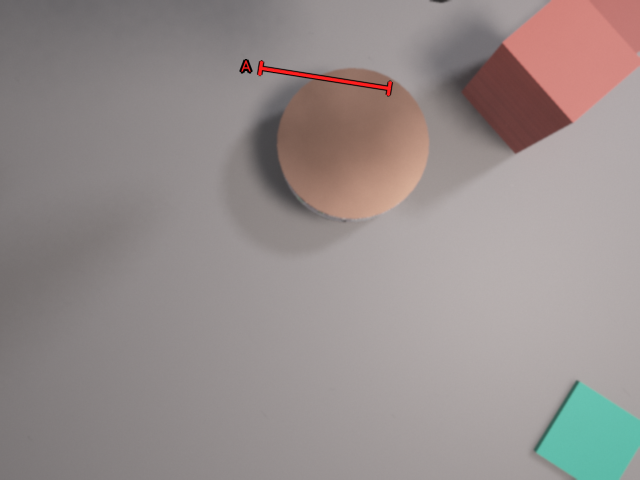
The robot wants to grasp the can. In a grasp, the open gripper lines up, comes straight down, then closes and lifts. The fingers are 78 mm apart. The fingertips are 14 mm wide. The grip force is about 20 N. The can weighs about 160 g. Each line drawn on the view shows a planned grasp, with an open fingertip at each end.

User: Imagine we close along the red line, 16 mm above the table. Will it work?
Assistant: No.
